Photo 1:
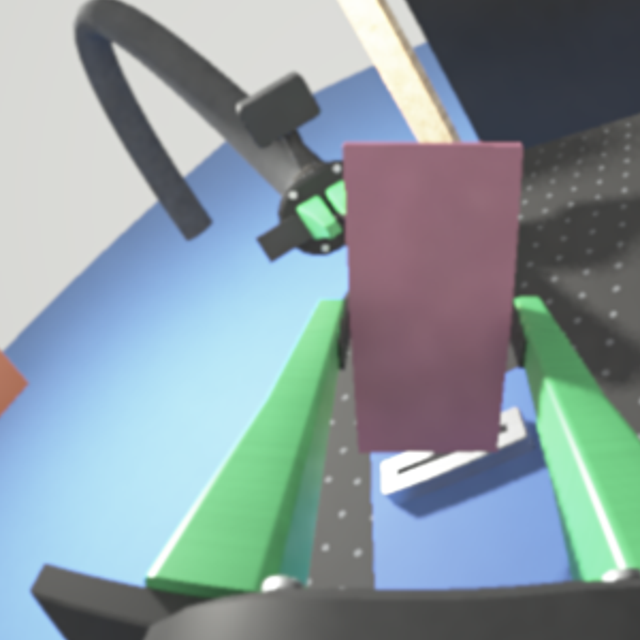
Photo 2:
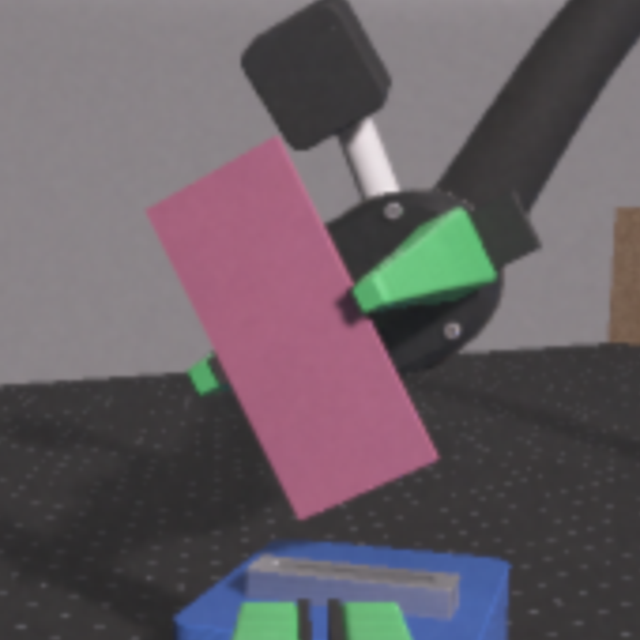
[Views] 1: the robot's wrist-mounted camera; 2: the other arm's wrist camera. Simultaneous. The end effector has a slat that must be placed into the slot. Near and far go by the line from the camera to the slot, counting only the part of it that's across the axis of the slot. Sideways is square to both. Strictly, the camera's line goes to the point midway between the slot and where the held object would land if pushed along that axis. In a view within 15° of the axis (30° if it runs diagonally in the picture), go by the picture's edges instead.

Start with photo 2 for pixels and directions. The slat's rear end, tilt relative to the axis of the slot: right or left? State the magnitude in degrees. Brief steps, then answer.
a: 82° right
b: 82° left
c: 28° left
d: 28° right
Bottom at x=368, y=489
50 mm back along its center line: x=277, y=308
If it were straight, that would be at x=375, y=286
The difference has a component of 97.7 px left
At about 4.1 px/mm, that's 97.7 / 4.1 = 23.8 mm
Its rear end leans asin(23.8 / 50) = 28° that way, so its bottom points right
Final answer: c
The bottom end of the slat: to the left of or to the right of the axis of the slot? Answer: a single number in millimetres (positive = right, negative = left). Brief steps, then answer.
Bottom at x=368, y=489, slot at x=353, y=571
Gap along the axis ≈ 17.3 mm
Pushed straight in, it lands at x=365, y=558
Its miss has a component of 11.8 px right
Scale that way ≈ 4.13 px/mm
Offset = 11.8 / 4.13 = 2.9 mm
Final answer: 2.9
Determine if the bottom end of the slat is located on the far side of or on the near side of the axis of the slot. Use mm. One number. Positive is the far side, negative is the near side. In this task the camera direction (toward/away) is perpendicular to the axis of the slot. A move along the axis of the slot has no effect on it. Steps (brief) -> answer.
Photo 2: bottom at x=368, y=489, slot at x=353, y=571
Photo 1: bottom at x=428, y=450, slot at x=450, y=451
Let g be the gap along the axis, d the offset away from photo 2's camera, and s the offset to the right in photo 2
s ≈ 2.9 mm
In photo 2 it looks 20.0 mm out along the axis: 0.97 g + 0.25 d = 20.0
In photo 1 it looks 4.0 mm out along the axis: 0.72 g - 0.69 d + 0.1 s = 4.0
Solving: g = 17.3 mm, d = 12.7 mm
Final answer: 12.7
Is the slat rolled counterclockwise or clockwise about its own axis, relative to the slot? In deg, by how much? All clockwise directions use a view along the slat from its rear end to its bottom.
3° clockwise
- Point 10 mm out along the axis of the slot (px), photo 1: x=435, y=432
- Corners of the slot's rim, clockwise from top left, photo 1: x=395, y=468, x=506, y=422, x=508, y=431, x=395, y=477
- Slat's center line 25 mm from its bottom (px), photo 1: x=429, y=380
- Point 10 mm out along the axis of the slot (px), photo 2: x=354, y=529
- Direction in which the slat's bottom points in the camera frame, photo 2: [0.45, 0.89, 0.02]
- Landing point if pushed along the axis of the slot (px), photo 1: x=454, y=482
